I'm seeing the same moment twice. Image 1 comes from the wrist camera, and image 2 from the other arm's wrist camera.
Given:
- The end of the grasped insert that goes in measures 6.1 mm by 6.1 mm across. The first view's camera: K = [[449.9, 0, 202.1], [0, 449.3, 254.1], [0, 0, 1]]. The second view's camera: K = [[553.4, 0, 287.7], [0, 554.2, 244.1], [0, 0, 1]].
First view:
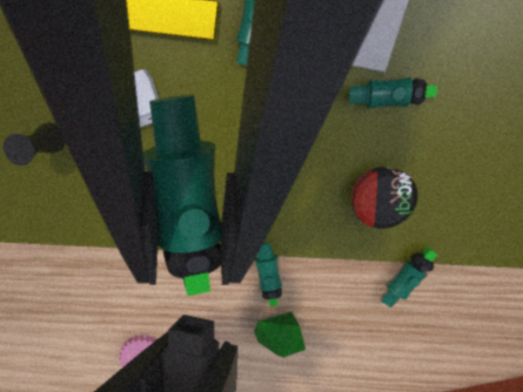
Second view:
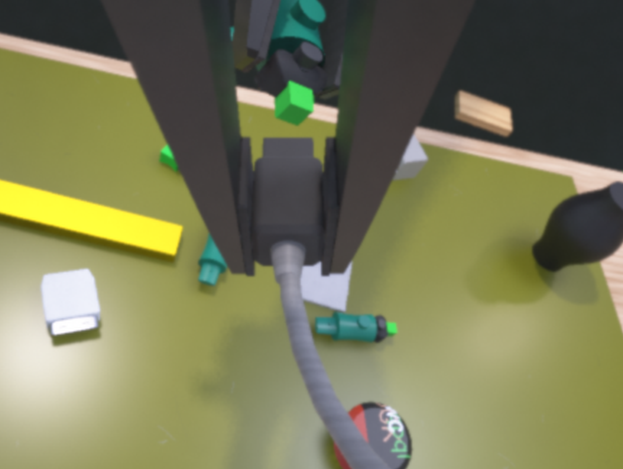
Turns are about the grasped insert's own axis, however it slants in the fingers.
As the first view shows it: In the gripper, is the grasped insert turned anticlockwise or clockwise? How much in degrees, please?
anticlockwise, 10°
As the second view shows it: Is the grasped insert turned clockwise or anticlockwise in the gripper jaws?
clockwise
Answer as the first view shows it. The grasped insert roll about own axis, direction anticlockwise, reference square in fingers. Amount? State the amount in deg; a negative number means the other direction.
+10
